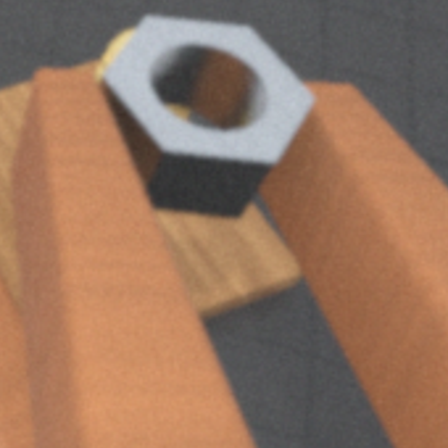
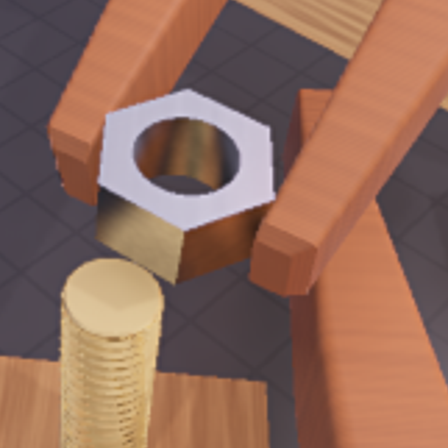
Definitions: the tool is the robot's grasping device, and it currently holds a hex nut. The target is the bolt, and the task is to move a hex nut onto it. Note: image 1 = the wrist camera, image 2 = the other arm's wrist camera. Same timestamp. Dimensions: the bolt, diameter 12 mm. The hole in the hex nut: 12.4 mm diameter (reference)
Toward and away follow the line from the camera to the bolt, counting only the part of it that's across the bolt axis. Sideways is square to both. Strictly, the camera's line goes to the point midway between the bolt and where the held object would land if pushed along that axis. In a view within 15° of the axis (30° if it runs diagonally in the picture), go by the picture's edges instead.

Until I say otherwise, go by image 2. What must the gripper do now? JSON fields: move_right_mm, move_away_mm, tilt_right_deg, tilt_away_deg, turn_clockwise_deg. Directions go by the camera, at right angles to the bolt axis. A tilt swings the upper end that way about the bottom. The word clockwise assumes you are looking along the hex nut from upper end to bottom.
{"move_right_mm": -6.7, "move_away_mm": -12.2, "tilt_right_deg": -1, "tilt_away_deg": 3, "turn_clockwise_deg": 0}
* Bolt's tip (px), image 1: (159, 63)
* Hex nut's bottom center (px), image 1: (176, 147)
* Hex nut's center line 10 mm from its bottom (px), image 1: (207, 87)
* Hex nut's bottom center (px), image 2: (177, 212)
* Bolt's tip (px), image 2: (112, 294)
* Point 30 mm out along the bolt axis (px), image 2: (124, 93)
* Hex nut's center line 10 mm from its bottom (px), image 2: (186, 156)
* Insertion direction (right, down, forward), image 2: [0.01, 0.73, 0.69]
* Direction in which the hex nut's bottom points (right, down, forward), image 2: [0.00, 0.68, 0.73]
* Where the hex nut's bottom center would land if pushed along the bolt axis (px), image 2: (176, 223)
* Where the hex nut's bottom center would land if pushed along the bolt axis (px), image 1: (169, 157)
